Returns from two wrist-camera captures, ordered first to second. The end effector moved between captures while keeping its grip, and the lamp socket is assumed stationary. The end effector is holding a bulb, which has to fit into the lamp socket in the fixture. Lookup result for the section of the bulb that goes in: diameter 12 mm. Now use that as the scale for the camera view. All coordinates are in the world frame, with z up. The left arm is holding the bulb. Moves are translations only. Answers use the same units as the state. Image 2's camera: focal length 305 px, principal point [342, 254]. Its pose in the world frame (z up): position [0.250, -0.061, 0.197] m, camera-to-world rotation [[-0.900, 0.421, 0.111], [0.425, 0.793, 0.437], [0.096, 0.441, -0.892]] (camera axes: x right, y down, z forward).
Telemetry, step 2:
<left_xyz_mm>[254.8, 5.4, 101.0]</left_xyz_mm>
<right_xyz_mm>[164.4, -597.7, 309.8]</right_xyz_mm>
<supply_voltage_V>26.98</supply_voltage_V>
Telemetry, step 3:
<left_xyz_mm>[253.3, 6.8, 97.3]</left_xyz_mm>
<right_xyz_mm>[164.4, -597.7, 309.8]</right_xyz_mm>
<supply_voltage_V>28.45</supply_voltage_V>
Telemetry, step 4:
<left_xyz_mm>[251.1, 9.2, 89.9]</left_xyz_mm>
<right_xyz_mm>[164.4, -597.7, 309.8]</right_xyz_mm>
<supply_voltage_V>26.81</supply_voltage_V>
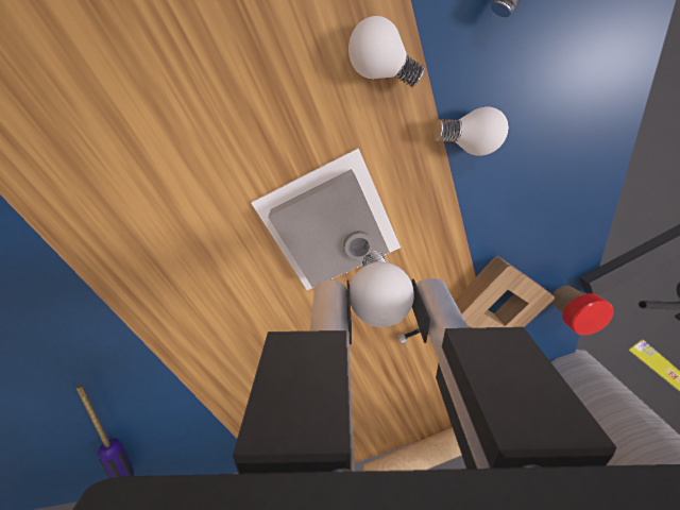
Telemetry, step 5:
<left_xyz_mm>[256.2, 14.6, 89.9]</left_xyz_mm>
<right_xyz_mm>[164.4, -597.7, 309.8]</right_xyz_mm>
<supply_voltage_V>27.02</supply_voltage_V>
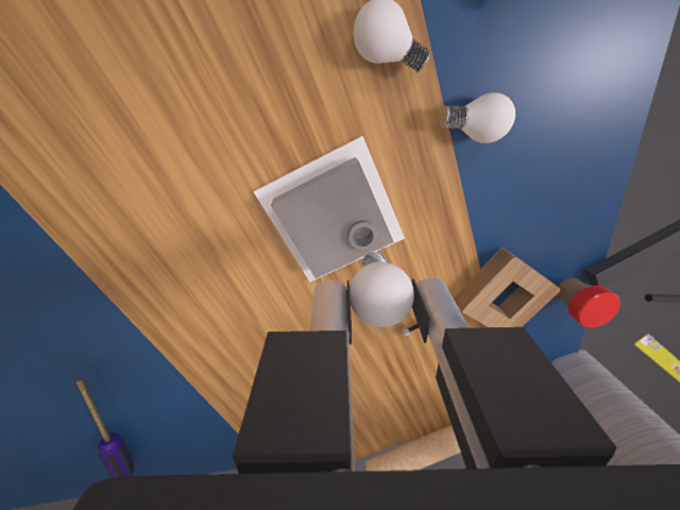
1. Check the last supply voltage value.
27.02 V
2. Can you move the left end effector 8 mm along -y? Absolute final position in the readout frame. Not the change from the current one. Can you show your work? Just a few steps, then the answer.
Now at [256.2, 14.6, 89.9]
Move by [0.0, -8.0, 0.0]
x: 256.2 + 0.0 = 256.2
y: 14.6 - 8.0 = 6.6
z: 89.9 + 0.0 = 89.9
Answer: [256.2, 6.6, 89.9]
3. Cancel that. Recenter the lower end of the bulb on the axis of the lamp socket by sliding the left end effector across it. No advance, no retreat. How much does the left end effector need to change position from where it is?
[0.8, 5.2, 0.0]
